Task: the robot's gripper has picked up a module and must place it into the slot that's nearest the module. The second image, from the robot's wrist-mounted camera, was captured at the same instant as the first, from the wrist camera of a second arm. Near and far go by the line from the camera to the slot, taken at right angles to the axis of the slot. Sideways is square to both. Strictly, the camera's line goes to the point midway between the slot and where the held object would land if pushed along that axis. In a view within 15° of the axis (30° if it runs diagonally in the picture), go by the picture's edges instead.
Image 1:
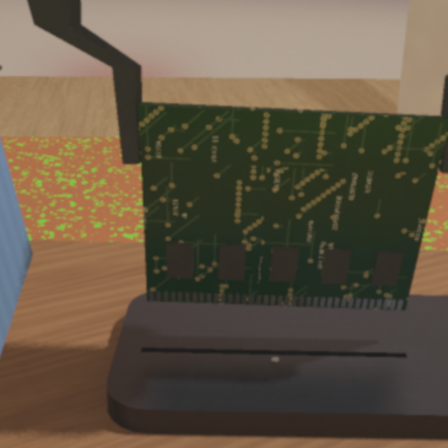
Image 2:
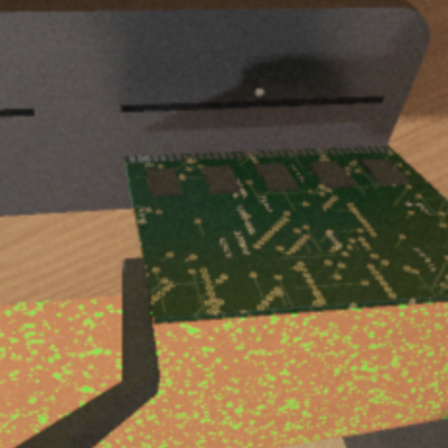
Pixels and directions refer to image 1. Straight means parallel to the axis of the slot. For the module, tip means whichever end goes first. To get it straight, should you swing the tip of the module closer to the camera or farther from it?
closer
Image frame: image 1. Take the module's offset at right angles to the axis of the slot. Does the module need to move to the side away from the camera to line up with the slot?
No
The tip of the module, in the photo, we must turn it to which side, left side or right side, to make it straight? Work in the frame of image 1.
right
